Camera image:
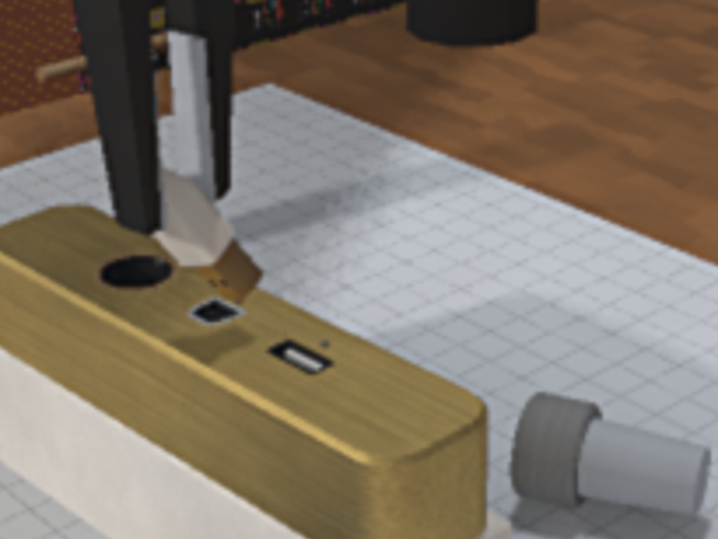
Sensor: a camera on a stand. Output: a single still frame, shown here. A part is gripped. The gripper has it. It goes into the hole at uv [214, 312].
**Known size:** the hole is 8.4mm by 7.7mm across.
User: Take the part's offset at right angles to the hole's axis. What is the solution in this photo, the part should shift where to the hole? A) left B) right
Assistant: A
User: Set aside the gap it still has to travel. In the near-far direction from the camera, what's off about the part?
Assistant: It's too near the camera.
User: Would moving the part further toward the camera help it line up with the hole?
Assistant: No
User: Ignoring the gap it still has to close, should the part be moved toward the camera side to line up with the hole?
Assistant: No
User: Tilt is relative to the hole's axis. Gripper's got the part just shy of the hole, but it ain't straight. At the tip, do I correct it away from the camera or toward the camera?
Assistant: Toward
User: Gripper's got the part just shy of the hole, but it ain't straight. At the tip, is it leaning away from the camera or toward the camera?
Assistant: Away
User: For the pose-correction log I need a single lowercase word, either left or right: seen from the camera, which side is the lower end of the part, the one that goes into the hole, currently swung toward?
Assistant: right
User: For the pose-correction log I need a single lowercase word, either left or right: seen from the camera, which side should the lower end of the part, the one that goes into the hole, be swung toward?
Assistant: left
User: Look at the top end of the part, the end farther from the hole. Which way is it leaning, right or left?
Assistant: Left
